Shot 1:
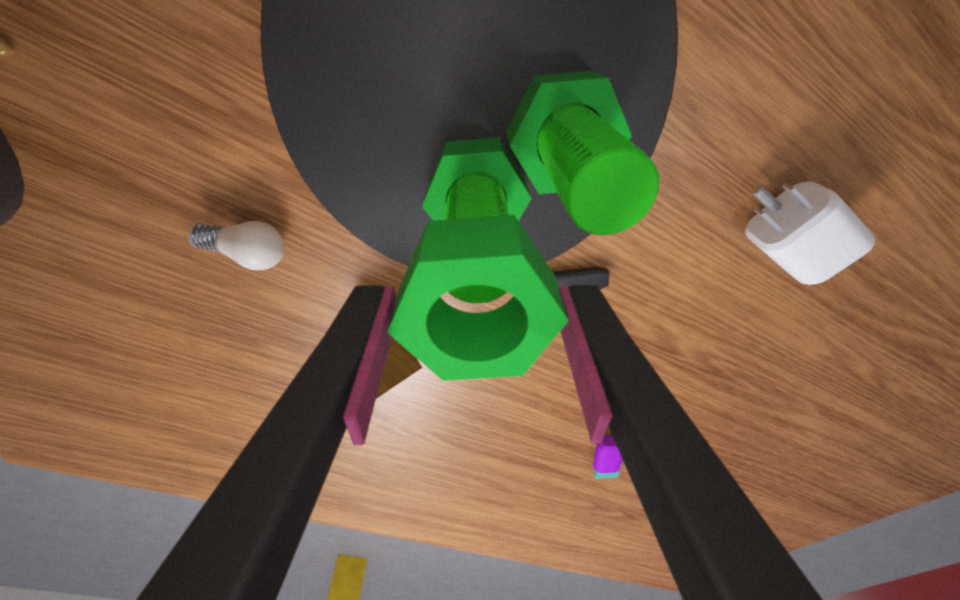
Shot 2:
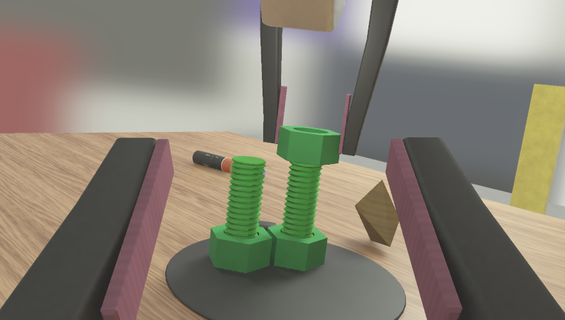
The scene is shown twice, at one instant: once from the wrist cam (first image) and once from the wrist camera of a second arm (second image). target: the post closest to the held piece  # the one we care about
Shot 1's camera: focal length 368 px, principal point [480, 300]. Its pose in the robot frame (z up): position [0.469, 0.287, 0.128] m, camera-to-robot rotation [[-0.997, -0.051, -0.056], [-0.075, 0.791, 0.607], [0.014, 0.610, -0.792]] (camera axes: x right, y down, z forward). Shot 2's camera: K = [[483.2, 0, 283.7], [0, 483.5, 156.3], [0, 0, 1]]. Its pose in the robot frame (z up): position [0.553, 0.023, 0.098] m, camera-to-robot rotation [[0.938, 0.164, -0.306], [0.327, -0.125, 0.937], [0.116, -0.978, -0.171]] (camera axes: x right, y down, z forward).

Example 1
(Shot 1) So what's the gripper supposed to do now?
It's lined up and straight, so push it straight on.
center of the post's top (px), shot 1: [477, 274]
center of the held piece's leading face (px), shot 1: [476, 279]
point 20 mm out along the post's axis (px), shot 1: [478, 318]
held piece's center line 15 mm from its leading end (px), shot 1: [477, 312]
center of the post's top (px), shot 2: [306, 162]
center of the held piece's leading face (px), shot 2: [307, 158]
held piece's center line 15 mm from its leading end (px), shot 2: [309, 138]
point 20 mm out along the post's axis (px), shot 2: [309, 134]
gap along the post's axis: 2.3 mm
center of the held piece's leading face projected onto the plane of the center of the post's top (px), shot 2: [306, 162]
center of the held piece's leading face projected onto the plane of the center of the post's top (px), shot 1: [476, 274]
